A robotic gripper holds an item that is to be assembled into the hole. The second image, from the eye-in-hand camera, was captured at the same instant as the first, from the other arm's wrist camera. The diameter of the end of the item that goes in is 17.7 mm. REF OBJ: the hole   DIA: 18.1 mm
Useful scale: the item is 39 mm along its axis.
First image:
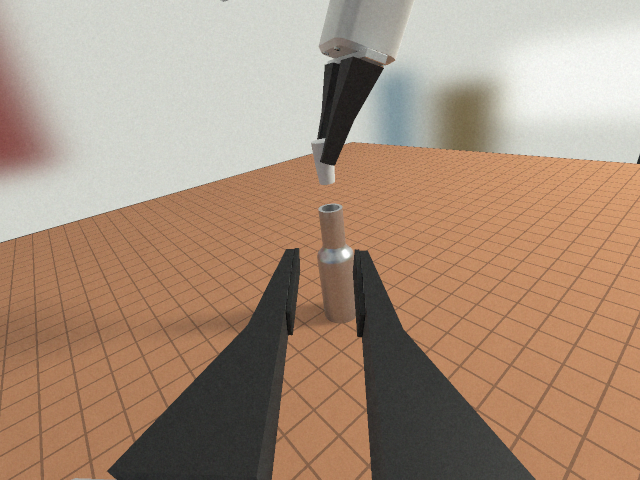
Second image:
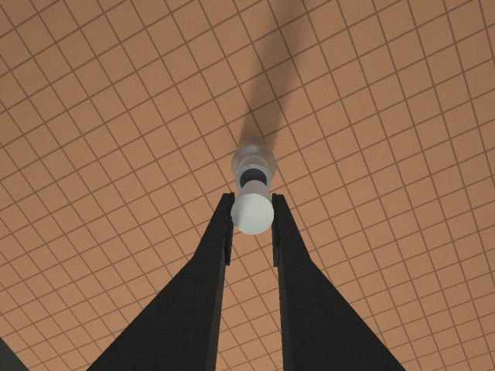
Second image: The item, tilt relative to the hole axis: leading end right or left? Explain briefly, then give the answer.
Leading end at [254, 192]
30 mm back along its center line: [253, 208]
If it were straight, that would be at [254, 211]
The difference has a component of 1.8 px left
At about 2.15 px/mm, that's 1.8 / 2.15 = 0.8 mm
Its back end leans asin(0.8 / 30) = 2° that way, so its leading end points right
=> Right

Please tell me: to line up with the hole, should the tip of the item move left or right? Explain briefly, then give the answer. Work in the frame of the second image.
Leading end at [254, 192], hole at [253, 181]
Gap along the axis ≈ 25.8 mm
Pushed straight in, it lands at [254, 181]
Its miss has a component of 1.6 px right
Scale that way ≈ 1.51 px/mm
Offset = 1.6 / 1.51 = 1.1 mm
=> Left

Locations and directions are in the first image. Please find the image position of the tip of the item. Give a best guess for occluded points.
[327, 182]

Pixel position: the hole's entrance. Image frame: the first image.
[330, 207]

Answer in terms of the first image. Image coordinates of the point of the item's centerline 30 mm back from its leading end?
[322, 150]

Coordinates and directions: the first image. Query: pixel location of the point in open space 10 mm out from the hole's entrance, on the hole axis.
[329, 198]

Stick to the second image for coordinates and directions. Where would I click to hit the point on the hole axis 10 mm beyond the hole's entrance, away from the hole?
[253, 185]

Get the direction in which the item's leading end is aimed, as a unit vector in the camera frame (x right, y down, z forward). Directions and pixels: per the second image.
[0.05, -0.22, 0.97]

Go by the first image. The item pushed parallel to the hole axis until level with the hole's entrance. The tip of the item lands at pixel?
[330, 207]

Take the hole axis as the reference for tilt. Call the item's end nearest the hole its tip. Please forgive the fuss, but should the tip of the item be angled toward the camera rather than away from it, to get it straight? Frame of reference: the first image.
Yes

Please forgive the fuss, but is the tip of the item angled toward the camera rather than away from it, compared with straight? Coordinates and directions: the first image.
No
